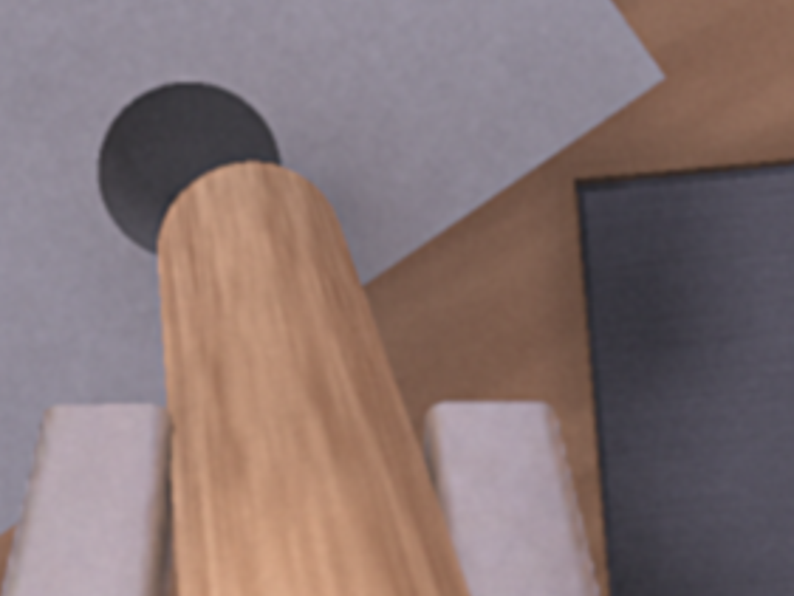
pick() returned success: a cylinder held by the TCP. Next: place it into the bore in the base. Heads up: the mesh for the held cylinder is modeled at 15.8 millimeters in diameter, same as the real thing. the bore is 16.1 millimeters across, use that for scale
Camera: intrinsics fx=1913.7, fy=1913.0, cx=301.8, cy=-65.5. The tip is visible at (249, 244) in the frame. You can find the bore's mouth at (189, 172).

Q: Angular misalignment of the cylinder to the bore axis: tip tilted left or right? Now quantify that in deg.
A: left, 7°

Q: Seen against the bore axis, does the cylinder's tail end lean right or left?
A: right

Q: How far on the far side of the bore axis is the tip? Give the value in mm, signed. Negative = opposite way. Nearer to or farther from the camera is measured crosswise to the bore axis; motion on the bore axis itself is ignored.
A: +4.6

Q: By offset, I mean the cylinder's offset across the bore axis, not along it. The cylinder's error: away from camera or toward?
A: Away from the camera.

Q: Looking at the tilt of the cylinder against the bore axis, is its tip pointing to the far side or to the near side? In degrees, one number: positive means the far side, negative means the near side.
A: -2

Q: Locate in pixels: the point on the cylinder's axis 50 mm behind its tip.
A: (305, 521)

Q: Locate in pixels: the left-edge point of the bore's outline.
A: (99, 152)

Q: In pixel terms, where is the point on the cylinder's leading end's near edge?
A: (263, 179)

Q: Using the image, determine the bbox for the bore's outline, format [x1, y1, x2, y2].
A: [97, 81, 281, 261]

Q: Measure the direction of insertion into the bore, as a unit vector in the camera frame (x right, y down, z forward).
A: [0.02, -0.12, 0.99]

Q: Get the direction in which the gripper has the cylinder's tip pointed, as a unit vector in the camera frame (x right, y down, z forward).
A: [-0.09, -0.18, 0.98]

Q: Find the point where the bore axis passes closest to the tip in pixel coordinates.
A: (187, 178)

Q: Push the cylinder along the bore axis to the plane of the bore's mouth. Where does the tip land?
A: (250, 237)

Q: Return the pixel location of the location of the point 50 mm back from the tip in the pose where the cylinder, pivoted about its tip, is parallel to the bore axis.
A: (214, 482)

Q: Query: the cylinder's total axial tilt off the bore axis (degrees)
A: 7°
